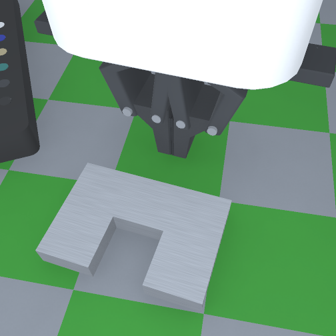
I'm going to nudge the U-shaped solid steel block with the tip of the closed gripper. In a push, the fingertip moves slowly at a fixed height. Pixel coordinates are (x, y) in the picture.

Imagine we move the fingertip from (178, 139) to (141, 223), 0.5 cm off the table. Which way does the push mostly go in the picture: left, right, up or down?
down

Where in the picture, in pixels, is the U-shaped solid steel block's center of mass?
(140, 225)

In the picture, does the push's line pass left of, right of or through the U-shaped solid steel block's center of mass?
Through it

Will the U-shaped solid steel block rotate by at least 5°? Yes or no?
No
